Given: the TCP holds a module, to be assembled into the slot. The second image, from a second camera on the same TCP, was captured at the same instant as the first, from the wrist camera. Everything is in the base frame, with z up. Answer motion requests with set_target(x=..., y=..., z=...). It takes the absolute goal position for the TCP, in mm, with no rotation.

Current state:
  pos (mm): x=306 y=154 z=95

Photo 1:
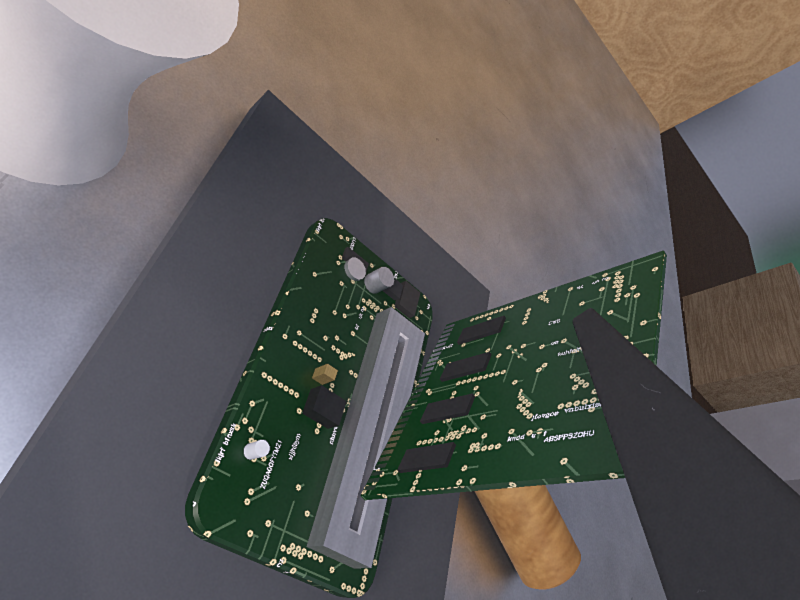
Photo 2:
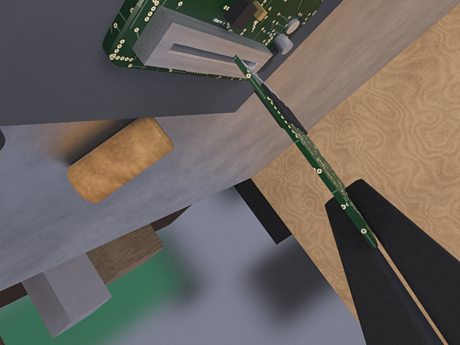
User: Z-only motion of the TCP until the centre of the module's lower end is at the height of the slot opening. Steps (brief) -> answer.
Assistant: Now at x=306 y=154 z=95
Move by x=0 y=0 z=-18
x: 306 + 0 = 306
y: 154 + 0 = 154
z: 95 - 18 = 77
So: set_target(x=306, y=154, z=77)
